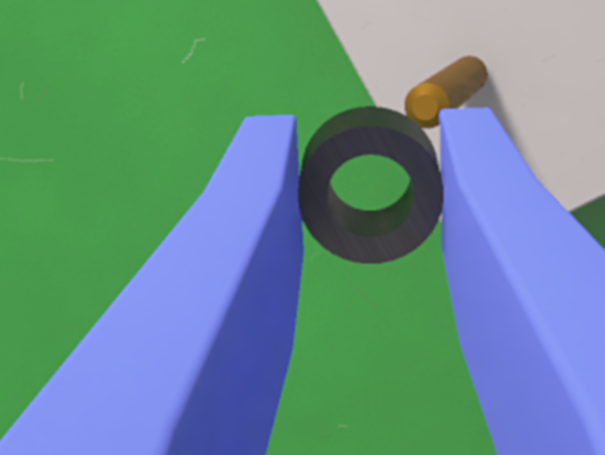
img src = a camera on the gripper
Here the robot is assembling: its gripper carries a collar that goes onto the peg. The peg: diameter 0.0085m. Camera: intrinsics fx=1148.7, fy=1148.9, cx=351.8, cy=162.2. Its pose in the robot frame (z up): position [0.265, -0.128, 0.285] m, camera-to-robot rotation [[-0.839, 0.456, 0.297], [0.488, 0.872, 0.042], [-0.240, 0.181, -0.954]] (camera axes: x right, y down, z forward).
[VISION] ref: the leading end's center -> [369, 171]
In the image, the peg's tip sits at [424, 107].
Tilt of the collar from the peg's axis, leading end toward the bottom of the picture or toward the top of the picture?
up

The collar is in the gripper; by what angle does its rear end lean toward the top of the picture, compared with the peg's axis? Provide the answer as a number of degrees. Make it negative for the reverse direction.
-7
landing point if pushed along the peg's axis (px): [426, 124]

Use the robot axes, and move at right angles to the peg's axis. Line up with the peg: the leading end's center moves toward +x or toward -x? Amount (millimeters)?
1 mm -x
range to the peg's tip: 21.0 cm
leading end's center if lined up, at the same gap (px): [367, 150]
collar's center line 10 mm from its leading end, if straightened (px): [353, 185]

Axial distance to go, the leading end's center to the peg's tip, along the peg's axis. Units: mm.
Hard to tell when looking along the axis: about 36 to 58 mm. A look from the side would settle it.
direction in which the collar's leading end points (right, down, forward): [0.00, -0.31, 0.95]

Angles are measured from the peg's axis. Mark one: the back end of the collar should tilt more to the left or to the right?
left

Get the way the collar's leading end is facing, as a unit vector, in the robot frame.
[0.14, -0.23, -0.96]

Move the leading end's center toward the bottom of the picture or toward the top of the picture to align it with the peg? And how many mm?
3 mm up

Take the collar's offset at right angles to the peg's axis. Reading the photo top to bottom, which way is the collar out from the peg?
Toward the bottom
